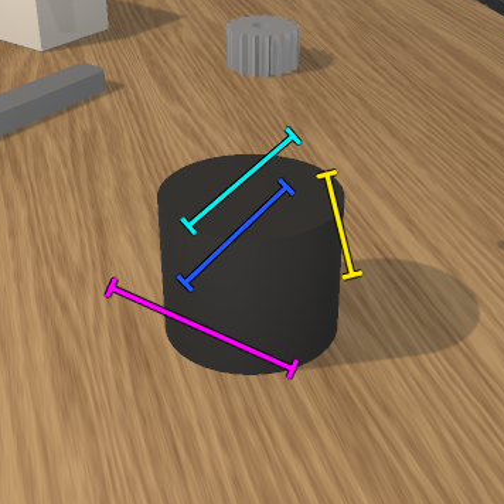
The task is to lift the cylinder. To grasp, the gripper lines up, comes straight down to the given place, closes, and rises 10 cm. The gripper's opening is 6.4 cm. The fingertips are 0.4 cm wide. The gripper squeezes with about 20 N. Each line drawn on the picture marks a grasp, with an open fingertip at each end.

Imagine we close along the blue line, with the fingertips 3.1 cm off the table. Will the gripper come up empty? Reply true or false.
false
